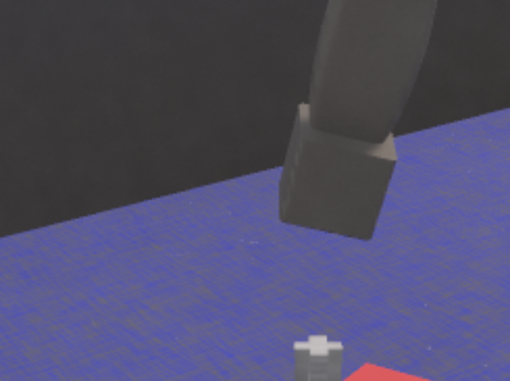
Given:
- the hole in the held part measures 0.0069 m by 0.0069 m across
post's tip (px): x=318, y=345

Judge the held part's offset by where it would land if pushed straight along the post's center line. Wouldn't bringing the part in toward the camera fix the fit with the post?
Yes
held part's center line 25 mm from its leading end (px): x=378, y=22

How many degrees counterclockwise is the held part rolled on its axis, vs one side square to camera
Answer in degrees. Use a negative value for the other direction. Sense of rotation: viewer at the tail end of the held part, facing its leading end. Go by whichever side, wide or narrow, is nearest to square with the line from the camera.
9
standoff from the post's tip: 18.4 mm
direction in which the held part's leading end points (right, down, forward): [-0.24, 0.80, 0.55]

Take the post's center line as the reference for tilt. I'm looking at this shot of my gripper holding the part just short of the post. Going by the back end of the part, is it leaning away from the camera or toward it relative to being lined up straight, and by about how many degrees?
Toward the camera, 9°

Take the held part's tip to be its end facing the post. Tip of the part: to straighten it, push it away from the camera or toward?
Toward
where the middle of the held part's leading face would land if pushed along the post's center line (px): x=322, y=341

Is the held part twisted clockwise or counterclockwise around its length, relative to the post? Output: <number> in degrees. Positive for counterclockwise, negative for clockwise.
1

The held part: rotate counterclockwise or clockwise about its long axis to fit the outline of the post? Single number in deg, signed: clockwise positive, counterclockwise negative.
1
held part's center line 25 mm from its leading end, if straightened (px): x=326, y=9
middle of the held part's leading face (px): x=323, y=211
